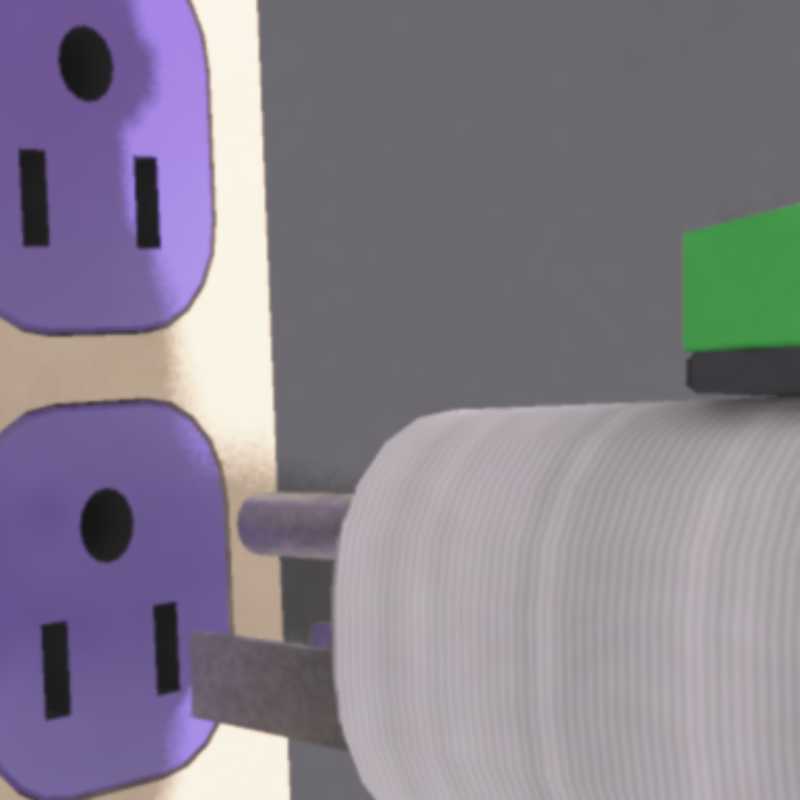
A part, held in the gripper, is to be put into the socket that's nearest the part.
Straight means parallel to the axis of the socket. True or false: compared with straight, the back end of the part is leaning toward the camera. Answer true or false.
true
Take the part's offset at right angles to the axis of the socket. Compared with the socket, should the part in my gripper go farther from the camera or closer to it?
It should go closer to the camera.
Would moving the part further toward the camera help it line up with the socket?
Yes
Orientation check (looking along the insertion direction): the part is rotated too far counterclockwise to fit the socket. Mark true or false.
False
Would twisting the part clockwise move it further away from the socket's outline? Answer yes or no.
Yes
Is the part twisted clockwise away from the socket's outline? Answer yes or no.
Yes
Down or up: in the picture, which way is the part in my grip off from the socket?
up
